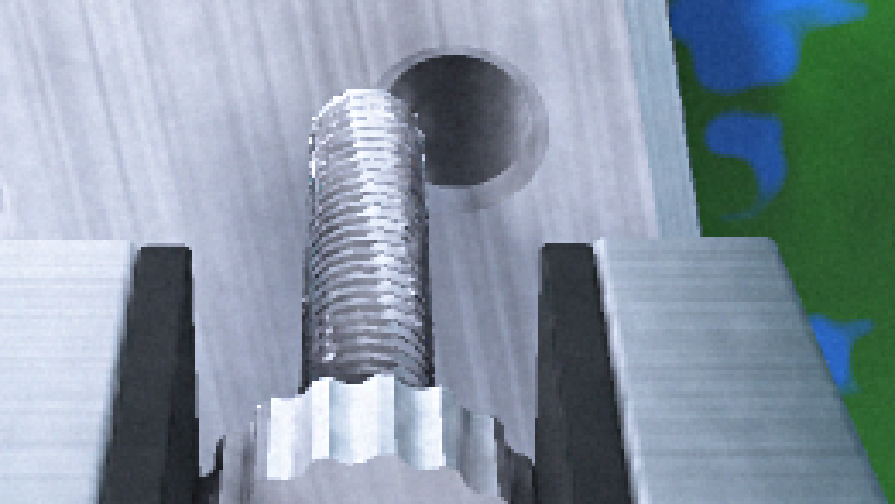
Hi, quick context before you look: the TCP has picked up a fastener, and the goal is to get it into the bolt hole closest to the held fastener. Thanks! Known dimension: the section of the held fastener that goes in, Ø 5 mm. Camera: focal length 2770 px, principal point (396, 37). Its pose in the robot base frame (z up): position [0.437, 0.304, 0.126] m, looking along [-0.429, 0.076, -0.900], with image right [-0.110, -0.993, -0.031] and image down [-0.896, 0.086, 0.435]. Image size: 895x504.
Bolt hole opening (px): (454, 130)
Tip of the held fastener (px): (366, 137)
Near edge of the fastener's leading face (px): (368, 86)
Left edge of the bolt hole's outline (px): (379, 126)
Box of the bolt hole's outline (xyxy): [379, 63, 530, 196]
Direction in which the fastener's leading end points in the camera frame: [-0.01, -0.44, 0.90]
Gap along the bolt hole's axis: 0.2 mm
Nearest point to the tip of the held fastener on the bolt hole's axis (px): (454, 133)
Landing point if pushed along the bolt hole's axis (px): (366, 134)

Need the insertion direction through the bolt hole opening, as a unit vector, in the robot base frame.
[0.00, 0.00, -1.00]

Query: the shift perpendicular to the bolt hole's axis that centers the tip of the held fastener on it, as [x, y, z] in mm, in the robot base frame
[-0.2, -3.8, 0.0]

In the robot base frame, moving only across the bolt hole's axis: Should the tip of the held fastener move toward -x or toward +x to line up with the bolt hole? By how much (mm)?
-x, 0.2 mm

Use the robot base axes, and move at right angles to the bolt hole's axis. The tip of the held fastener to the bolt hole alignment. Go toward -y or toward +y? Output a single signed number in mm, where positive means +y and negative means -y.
-3.8

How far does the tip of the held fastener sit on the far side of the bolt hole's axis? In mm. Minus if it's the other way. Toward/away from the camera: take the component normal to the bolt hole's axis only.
0.4

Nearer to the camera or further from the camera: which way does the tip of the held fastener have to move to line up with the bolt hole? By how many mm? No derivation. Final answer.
Nearer, 0.4 mm

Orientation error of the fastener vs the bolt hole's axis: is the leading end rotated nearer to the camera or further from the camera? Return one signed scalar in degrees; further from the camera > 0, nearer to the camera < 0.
0.0

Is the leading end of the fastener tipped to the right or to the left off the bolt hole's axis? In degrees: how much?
Left, 2.5 degrees
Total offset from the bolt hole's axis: 3.8 mm
